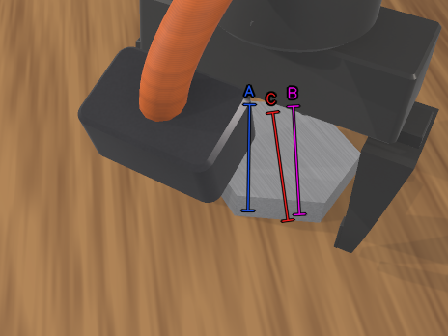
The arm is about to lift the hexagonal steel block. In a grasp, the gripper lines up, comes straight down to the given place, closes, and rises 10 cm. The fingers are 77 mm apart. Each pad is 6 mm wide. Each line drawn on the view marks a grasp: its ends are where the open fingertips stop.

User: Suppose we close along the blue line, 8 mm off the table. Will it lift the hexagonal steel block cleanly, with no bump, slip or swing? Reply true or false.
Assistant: true
